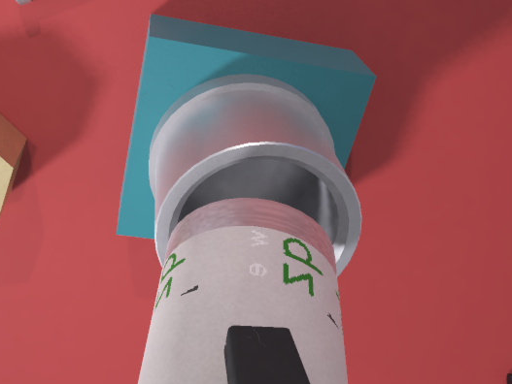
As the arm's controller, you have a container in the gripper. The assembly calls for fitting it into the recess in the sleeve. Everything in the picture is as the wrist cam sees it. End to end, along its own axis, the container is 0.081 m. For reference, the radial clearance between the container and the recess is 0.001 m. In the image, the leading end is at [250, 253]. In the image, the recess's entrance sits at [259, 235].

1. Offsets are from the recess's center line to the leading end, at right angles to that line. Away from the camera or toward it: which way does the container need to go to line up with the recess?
away
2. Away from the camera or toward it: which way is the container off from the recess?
toward
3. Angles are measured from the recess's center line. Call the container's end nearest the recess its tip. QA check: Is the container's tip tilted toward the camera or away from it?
The tip is tilted 8° toward the camera.
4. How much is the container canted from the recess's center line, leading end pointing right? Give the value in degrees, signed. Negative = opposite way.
12
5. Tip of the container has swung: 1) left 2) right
2
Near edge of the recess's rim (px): [243, 166]
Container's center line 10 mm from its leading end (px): [248, 288]
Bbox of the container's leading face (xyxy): [177, 198, 325, 301]
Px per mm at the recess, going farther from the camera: 3.3
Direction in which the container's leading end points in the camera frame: [0.10, -0.59, 0.80]
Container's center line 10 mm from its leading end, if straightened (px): [256, 282]
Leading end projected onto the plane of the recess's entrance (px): [246, 234]
